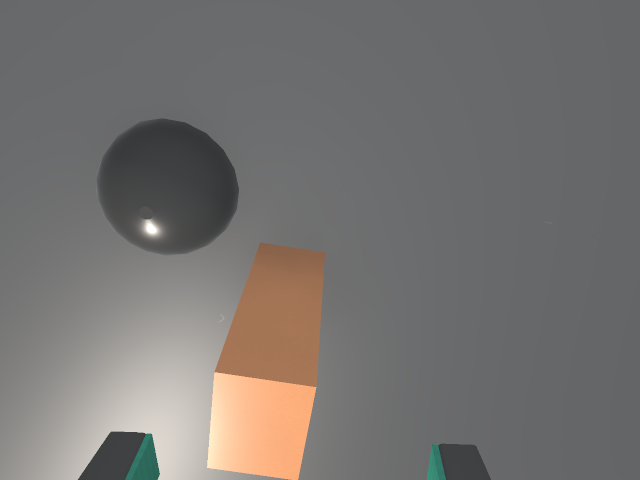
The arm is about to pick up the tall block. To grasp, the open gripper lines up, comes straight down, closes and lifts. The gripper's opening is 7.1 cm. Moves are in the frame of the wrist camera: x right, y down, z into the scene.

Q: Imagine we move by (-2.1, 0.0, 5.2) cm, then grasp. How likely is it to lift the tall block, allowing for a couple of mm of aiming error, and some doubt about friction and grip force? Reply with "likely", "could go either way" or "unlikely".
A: likely

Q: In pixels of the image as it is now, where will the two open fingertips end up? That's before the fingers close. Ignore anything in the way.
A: (146, 389) and (337, 396)

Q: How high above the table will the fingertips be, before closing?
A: 6.2 cm
